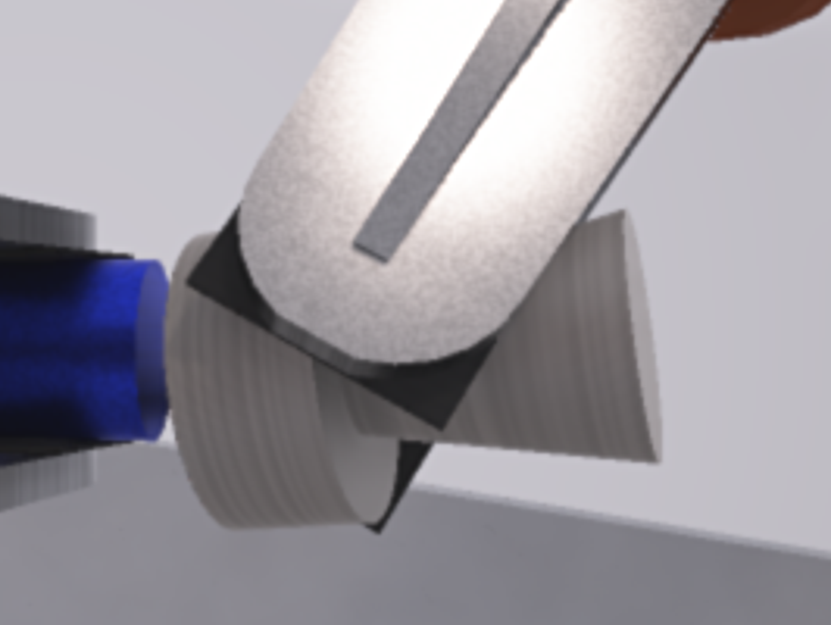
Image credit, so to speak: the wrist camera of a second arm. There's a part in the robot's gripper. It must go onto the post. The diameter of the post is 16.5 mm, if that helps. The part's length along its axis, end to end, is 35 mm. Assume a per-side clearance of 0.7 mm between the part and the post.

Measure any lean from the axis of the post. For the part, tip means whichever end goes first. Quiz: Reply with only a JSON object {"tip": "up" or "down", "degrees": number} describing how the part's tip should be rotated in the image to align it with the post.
{"tip": "up", "degrees": 6.8}
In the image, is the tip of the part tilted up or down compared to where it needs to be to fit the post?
down
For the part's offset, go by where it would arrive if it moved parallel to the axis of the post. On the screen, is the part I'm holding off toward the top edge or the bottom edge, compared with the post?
bottom
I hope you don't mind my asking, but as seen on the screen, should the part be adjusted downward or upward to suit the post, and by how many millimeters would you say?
Upward, 3 mm
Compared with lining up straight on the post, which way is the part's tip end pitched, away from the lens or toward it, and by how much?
Away from the lens, 10.5°
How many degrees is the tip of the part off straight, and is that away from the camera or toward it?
10.5°, away from the camera
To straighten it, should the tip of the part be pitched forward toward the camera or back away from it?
The tip should be pitched forward toward the camera.
